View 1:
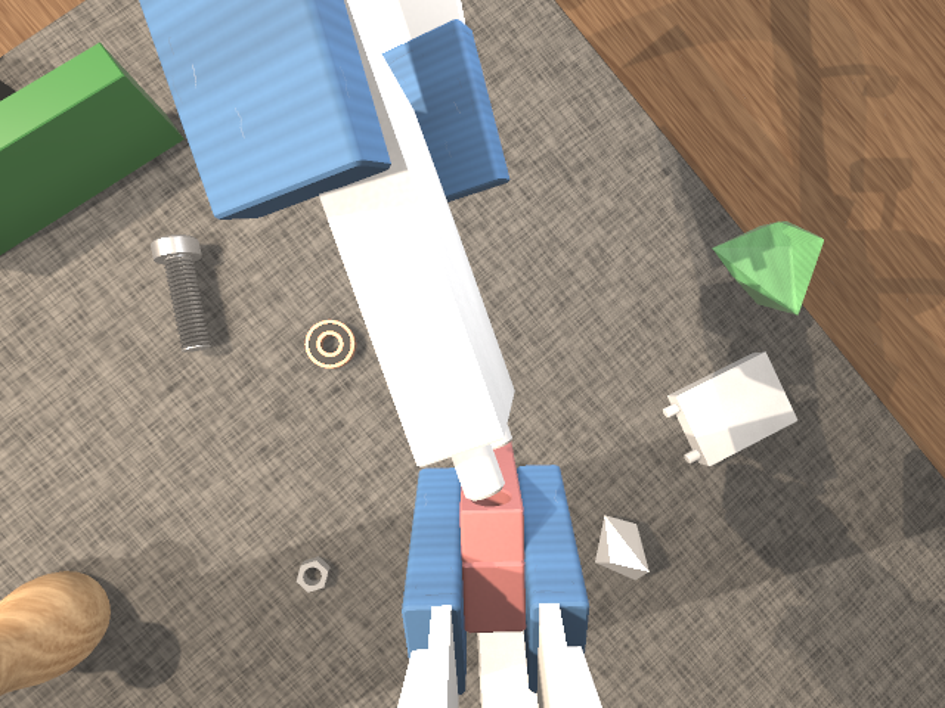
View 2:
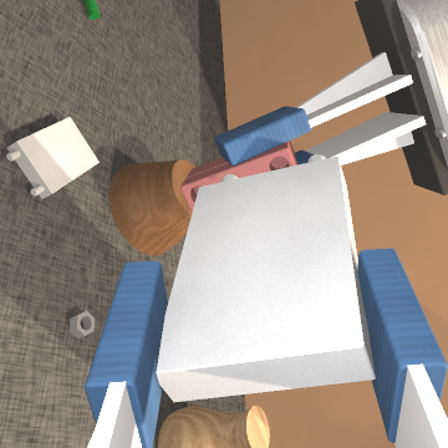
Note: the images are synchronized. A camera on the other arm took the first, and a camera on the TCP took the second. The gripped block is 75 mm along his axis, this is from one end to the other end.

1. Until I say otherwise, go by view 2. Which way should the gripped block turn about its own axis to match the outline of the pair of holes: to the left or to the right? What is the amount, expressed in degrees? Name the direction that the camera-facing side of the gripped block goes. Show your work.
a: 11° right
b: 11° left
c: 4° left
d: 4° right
Across its leading end, its midline runs from x=222, y=182 to x=326, y=159
Matched to the pair of holes, that would run from x=224, y=185 to x=324, y=155
So it's rolled about 4° to the right
So: c
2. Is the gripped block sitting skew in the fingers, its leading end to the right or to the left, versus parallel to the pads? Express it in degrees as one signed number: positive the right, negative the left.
6
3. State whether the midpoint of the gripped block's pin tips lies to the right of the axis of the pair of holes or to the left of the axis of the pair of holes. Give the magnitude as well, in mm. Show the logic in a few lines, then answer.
Leading end at x=273, y=170, pair of holes at x=238, y=181
Gap along the axis ≈ 5.3 mm
Pushed straight in, it lands at x=273, y=166
Its miss has a component of 31.8 px to the right
Scale that way ≈ 2.73 px/mm
Offset = 31.8 / 2.73 = 11.6 mm
So: 11.6 mm right
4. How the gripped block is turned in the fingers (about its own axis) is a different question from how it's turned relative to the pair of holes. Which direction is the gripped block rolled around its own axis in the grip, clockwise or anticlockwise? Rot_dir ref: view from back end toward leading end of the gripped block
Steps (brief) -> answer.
Across its leading end, its midline runs from x=222, y=182 to x=326, y=159
Square in the fingers, that would run from x=219, y=170 to x=327, y=171
So it's rolled about 16° anticlockwise
So: anticlockwise
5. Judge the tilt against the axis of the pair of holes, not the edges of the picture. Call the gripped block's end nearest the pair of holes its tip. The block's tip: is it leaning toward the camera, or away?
toward
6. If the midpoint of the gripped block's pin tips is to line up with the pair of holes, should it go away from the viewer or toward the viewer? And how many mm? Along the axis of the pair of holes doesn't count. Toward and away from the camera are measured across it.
7.9 mm away
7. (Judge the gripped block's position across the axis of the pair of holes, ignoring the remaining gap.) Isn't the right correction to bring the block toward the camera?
No
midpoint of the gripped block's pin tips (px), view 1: x=493, y=465
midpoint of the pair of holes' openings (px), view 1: x=489, y=464
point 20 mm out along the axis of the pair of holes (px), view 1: x=486, y=371
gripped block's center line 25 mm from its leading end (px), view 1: x=447, y=337
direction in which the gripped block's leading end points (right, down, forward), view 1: [0.34, 0.94, 0.02]
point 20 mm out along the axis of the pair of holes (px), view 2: x=232, y=200
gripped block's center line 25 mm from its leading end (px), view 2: x=270, y=219
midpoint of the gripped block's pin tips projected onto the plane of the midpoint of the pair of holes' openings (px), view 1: x=494, y=492
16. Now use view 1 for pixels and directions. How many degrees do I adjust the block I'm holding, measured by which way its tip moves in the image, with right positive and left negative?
-18°
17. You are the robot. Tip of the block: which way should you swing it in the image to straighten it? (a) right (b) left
b
